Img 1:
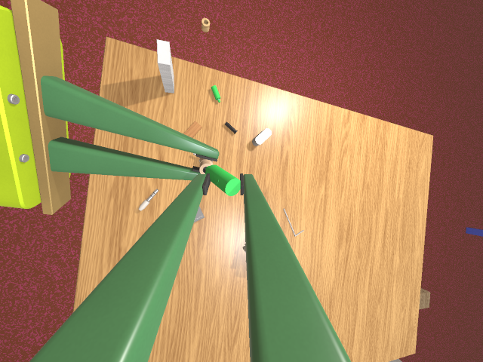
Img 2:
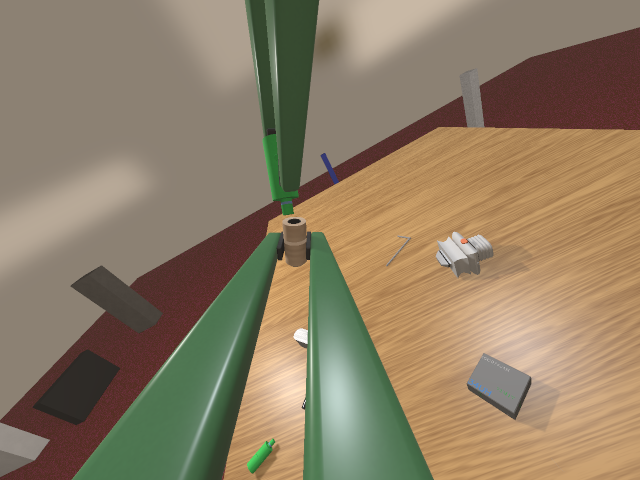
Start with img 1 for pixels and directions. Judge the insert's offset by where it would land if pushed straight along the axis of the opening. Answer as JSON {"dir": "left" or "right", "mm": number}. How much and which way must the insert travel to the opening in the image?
{"dir": "left", "mm": 1}
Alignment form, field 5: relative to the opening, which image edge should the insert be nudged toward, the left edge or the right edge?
Left edge
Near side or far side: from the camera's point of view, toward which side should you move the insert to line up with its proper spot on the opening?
Far side
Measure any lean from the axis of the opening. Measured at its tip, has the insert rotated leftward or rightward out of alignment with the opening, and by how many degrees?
Leftward, 24°
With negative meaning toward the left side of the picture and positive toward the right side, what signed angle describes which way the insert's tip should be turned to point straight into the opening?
+24°
